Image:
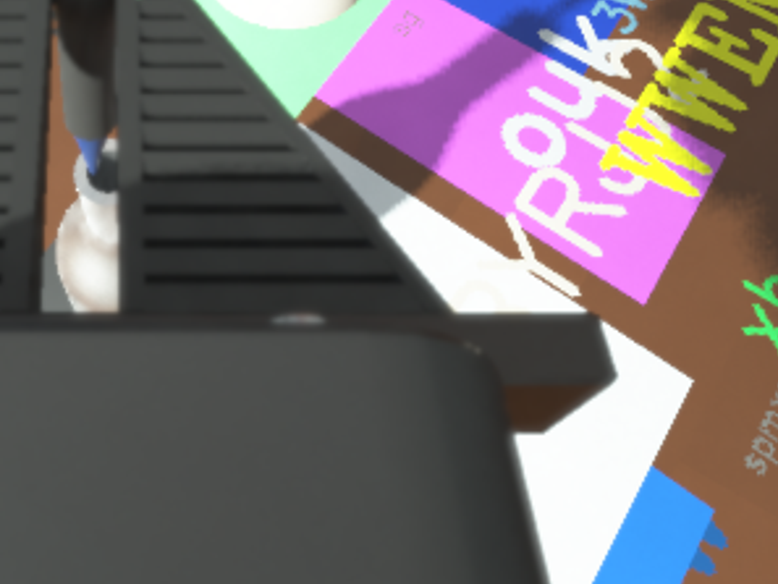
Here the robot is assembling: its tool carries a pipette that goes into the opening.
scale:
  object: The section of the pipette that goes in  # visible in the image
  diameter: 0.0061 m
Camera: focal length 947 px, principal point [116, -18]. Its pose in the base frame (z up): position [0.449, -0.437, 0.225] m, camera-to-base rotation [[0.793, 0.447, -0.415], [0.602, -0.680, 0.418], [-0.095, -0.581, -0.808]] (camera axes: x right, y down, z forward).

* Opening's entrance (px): [109, 171]
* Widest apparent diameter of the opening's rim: 46 px
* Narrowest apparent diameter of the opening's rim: 42 px
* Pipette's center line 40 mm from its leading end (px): [86, 22]
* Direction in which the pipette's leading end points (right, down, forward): [0.00, 0.63, 0.78]
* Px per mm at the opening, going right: 6.1
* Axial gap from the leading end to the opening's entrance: 3.6 mm
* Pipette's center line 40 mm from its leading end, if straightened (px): [56, 36]
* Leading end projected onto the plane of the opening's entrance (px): [95, 179]
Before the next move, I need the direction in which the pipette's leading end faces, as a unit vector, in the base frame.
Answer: [-0.04, -0.10, -0.99]
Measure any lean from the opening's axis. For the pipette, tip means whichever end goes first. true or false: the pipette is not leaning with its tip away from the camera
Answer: true
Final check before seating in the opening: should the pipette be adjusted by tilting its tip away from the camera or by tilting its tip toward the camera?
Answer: It should be adjusted by tilting its tip 2° away from the camera.
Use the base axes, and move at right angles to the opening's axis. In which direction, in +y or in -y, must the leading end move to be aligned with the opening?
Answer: +y
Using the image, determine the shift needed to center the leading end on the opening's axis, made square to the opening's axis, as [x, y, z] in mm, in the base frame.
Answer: [1.0, 2.4, 0.0]
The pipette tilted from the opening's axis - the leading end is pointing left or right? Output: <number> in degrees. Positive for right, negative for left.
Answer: -6
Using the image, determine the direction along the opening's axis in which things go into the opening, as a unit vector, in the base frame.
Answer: [0.00, 0.00, -1.00]
